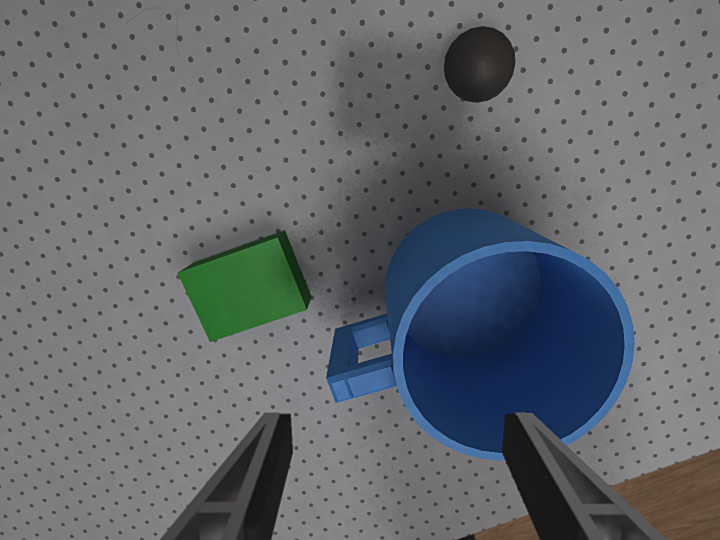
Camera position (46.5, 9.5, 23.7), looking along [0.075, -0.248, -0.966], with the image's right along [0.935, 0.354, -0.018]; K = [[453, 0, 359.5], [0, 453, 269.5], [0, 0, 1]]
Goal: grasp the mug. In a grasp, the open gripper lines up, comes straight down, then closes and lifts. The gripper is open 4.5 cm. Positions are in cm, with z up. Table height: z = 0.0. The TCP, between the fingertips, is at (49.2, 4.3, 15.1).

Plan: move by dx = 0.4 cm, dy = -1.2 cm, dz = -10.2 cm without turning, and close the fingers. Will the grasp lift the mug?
Yes.

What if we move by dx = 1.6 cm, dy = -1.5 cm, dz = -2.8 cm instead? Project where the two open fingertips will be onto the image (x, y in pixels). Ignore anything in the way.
(344, 433) and (502, 433)

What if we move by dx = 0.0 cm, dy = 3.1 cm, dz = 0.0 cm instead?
(341, 307) and (569, 306)
